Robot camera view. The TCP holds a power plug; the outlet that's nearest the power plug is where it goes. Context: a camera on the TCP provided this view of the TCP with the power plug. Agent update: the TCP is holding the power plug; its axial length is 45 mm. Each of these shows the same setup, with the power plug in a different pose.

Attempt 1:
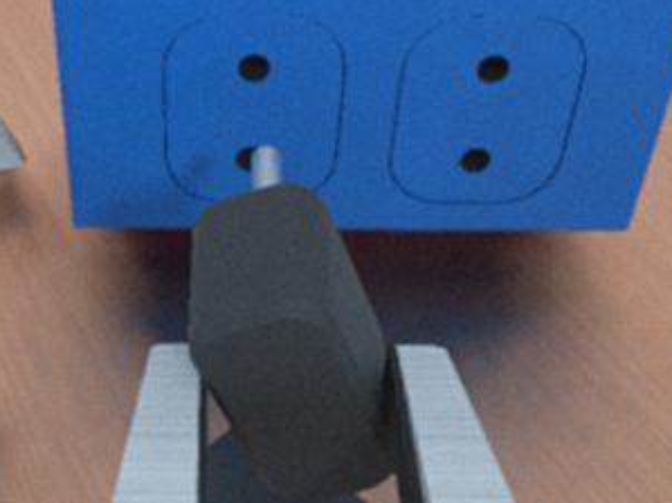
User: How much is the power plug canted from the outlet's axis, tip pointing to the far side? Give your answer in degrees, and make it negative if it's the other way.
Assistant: -1
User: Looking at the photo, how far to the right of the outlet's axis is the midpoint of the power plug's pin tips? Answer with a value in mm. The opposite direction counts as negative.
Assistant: 5
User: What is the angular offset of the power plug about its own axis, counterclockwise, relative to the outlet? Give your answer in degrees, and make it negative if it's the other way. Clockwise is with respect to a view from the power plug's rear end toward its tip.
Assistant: 23
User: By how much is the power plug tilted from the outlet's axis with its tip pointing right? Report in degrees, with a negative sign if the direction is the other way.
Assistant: 1
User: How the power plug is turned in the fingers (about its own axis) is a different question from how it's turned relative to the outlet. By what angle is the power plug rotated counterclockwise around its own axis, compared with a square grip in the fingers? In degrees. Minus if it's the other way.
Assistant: 23
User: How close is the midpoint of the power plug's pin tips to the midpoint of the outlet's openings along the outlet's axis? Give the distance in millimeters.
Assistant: 25 mm

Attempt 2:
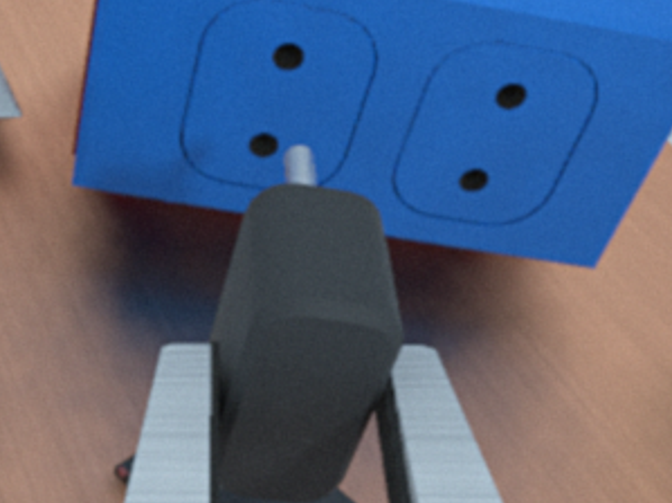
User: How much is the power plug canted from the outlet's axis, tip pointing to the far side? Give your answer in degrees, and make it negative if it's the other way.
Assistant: 0
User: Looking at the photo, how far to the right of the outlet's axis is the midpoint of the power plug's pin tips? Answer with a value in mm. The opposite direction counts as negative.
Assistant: 0
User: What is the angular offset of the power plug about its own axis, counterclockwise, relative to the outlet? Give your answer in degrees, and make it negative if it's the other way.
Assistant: 0
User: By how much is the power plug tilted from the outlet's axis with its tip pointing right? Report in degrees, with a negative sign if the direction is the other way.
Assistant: 0
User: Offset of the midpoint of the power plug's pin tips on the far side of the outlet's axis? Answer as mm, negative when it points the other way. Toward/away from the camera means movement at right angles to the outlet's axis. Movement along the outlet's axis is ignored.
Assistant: 0
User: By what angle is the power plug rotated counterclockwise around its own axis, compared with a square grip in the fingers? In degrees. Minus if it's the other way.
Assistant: -11
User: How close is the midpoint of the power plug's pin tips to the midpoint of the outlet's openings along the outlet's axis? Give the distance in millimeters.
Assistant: 30 mm

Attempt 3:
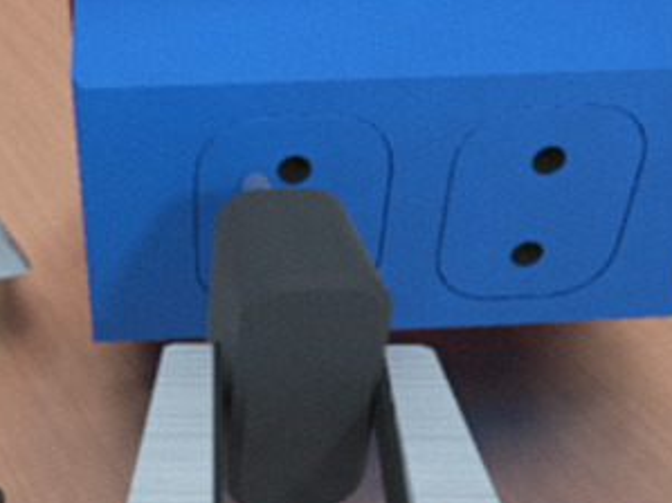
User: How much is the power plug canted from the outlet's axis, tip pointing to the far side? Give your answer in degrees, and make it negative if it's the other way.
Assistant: 8
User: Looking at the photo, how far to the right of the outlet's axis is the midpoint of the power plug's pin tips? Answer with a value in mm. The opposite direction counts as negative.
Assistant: -7
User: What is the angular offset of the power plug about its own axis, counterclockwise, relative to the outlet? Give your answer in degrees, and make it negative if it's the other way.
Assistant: -4
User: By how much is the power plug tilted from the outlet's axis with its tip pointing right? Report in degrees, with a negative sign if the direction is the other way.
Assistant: -5
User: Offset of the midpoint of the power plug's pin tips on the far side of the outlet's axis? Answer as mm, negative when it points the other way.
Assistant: 0
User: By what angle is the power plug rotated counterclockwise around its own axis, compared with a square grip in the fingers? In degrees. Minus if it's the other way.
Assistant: -3
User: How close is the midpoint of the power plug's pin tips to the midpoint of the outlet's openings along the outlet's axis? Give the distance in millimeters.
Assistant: 2 mm

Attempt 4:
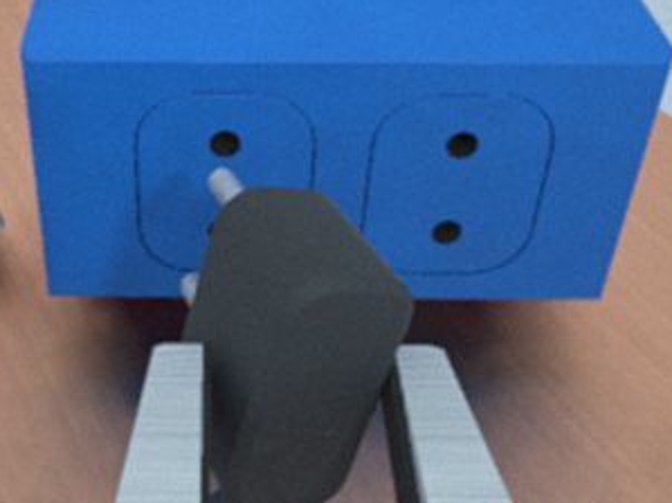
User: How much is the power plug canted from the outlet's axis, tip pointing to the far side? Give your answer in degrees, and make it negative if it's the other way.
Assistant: 6
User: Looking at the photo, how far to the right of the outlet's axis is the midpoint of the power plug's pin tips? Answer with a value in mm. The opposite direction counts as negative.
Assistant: -3
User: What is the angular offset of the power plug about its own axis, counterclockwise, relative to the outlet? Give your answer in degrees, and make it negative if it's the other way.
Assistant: -15
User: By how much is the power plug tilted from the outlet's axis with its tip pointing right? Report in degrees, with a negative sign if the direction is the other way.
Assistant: -20
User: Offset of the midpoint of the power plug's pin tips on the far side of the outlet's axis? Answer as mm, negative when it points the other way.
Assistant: -6
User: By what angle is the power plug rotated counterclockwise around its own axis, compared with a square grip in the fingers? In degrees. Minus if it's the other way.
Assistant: -14
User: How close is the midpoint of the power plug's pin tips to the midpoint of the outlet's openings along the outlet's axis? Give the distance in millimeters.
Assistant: 20 mm

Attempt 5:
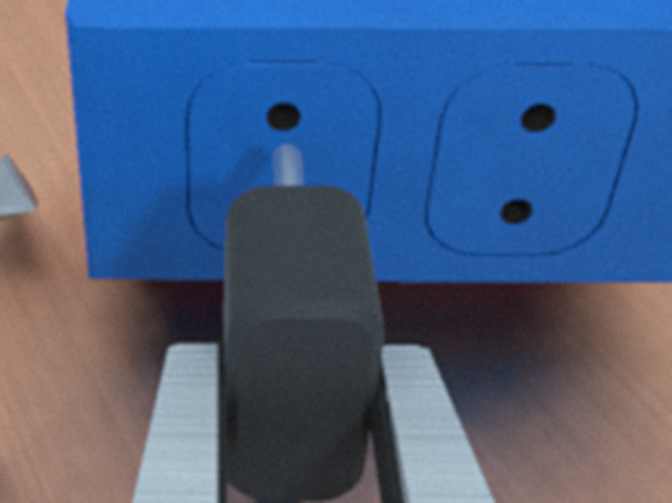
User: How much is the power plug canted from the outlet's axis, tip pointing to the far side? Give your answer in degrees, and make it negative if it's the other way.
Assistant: 0
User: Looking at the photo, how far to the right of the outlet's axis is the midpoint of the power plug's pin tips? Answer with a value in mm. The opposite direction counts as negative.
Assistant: 0
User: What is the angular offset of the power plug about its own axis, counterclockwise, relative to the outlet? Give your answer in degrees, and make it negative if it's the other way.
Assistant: 0
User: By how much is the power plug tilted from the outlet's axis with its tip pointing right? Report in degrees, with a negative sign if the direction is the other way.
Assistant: 0
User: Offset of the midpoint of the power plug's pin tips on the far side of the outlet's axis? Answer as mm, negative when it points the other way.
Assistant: 0
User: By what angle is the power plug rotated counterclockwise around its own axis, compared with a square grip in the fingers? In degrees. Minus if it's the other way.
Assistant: 0
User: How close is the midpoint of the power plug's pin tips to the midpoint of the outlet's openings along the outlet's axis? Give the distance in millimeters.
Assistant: 10 mm

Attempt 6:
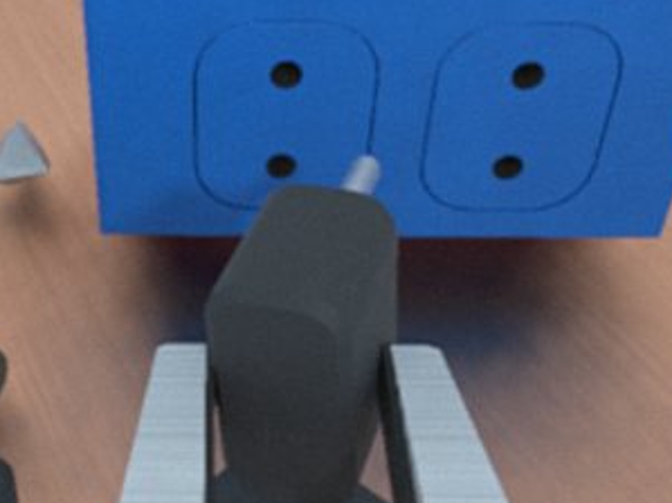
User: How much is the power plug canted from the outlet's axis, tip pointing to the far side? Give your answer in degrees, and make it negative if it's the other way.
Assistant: 5
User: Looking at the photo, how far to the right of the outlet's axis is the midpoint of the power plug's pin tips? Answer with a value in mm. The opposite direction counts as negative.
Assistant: 12
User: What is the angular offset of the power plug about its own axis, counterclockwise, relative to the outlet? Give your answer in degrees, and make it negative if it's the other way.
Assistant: 6
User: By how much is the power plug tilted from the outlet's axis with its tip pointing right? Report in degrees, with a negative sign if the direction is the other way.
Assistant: 20
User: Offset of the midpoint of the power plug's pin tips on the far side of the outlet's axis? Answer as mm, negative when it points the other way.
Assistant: 3
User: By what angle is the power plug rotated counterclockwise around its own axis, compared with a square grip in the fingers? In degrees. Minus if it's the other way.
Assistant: 6
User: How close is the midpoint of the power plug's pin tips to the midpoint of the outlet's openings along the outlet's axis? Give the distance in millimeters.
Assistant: 25 mm

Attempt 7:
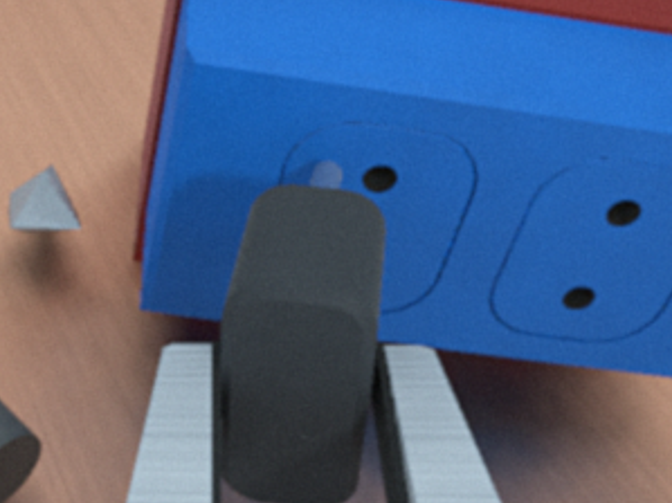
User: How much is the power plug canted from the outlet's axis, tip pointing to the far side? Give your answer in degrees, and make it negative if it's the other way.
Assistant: 7
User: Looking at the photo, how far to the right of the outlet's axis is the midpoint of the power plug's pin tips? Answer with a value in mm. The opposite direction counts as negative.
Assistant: -6
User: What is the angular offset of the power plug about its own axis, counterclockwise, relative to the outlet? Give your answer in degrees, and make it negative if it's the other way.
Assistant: 9
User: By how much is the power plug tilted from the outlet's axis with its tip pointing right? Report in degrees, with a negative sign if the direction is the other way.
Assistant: 9
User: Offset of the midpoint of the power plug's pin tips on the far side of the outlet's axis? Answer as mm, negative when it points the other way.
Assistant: -5
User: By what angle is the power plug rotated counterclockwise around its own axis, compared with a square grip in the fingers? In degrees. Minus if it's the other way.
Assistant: 0
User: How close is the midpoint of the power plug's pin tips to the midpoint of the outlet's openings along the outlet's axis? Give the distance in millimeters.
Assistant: 4 mm

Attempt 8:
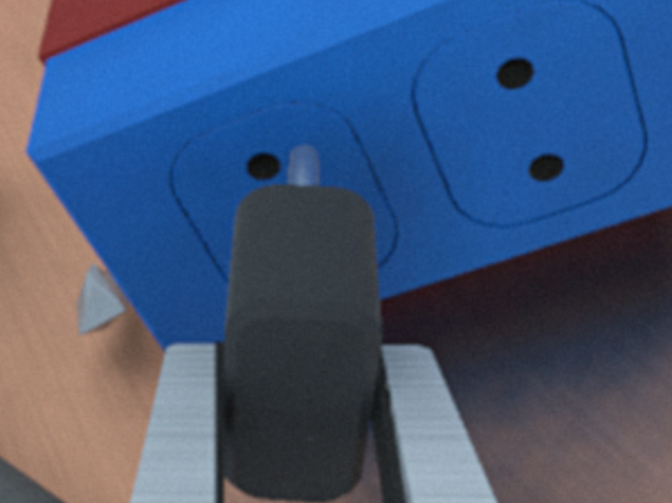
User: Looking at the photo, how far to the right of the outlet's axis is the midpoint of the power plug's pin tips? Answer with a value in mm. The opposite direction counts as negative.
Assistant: 2
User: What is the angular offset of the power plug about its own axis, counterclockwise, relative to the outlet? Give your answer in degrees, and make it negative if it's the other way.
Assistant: -25
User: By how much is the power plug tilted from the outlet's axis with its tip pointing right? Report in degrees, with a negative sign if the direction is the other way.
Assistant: 4
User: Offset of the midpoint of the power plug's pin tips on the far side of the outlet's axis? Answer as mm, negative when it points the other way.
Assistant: -4
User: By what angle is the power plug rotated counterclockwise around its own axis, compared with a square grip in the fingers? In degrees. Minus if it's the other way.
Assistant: 0
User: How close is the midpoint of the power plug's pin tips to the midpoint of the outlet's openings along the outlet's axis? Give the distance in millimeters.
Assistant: 5 mm
